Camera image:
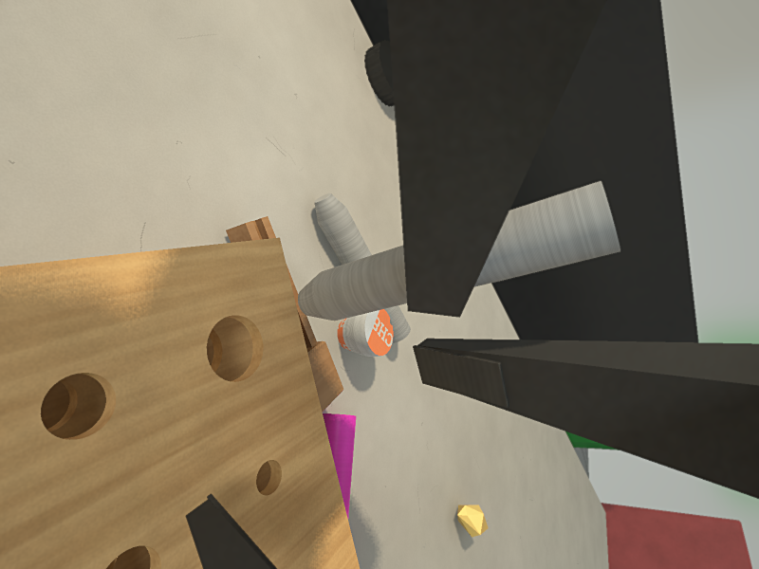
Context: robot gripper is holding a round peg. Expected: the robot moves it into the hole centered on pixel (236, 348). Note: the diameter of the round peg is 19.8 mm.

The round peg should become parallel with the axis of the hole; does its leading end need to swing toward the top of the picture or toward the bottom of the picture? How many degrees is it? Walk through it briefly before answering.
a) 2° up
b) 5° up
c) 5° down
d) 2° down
Leading end at [307, 302]
50 mm back along its center line: [418, 270]
If it were straight, that would be at [416, 282]
The difference has a component of 12.2 px toward the top of the picture
At about 2.97 px/mm, that's 12.2 / 2.97 = 4.1 mm
Its back end leans asin(4.1 / 50) = 5° that way, so its leading end points toward the bottom of the picture
Final answer: b
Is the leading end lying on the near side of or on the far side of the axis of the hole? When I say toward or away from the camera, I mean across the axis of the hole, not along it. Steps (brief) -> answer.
Leading end at [307, 302], hole at [236, 348]
Gap along the axis ≈ 0.8 mm
Pushed straight in, it lands at [306, 302]
Its miss has a component of 74.0 px to the far side
Scale that way ≈ 2.13 px/mm
Offset = 74.0 / 2.13 = 34.7 mm
Final answer: Far side
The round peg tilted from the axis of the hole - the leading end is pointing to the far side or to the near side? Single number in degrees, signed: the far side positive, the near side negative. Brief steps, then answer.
If it were straight, the round peg would be seen about 46° from end-on
It's seen about 51° from end-on
Its back end leans 51 - 46 = 5° to the far side, so its leading end points to the near side
Final answer: -5
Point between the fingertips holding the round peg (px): [436, 276]
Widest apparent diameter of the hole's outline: 67 px
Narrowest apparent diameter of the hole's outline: 56 px
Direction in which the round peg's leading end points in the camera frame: [-0.84, 0.24, 0.48]
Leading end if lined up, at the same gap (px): [238, 347]
